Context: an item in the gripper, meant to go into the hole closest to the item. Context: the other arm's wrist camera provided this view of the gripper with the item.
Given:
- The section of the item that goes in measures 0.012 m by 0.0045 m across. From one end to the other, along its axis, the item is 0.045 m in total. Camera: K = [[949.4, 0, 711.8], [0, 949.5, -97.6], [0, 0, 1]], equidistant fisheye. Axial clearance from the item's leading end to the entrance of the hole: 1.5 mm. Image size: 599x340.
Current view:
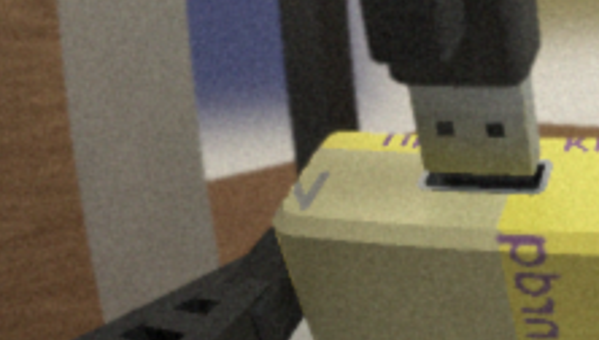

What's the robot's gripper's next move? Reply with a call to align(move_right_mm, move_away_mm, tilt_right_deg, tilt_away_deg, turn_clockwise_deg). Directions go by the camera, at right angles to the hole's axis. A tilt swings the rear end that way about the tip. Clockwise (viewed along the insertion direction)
align(0.0, 0.0, 0, 0, 0)

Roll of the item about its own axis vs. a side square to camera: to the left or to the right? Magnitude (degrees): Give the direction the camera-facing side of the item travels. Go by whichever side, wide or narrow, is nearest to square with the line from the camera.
left, 19°
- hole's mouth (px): (485, 174)
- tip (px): (483, 163)
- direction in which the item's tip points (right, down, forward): [0.03, 0.95, 0.32]
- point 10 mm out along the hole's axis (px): (471, 94)
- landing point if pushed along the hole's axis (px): (485, 174)
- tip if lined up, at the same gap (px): (483, 163)
